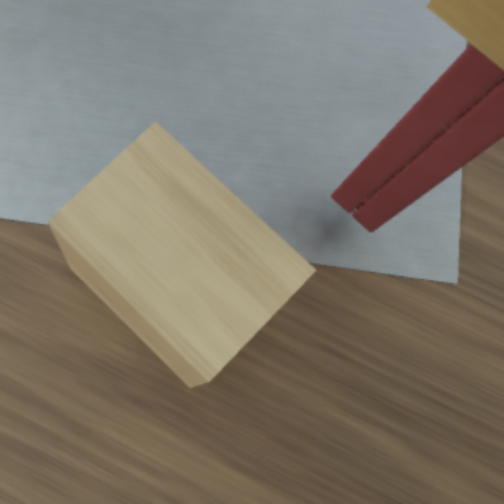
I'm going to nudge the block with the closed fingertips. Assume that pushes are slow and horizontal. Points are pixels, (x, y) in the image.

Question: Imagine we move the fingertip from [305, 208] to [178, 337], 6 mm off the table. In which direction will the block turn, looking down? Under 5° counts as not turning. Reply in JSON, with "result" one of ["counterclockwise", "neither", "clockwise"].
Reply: {"result": "clockwise"}
